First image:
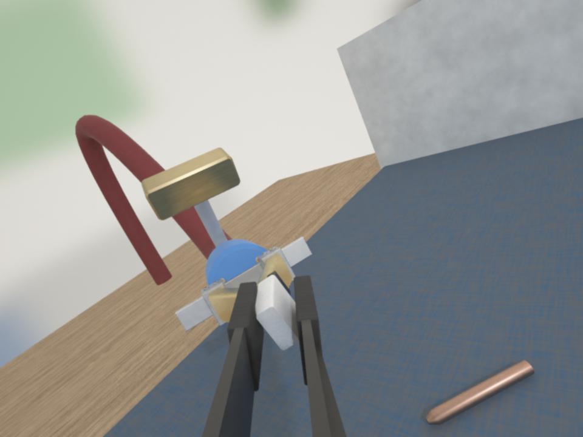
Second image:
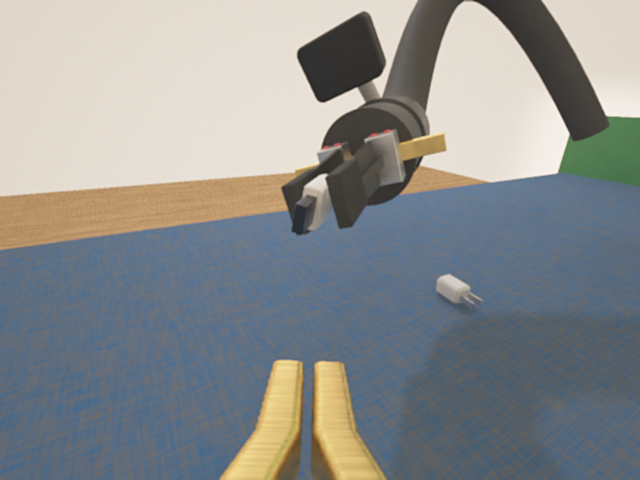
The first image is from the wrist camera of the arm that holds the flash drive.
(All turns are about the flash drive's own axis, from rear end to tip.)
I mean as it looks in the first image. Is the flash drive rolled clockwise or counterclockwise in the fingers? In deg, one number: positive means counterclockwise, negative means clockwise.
28
